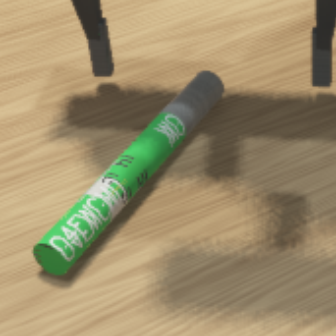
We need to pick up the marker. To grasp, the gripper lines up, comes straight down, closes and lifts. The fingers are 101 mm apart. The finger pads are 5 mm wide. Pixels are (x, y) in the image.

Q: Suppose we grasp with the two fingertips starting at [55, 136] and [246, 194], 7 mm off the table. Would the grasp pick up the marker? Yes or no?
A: Yes
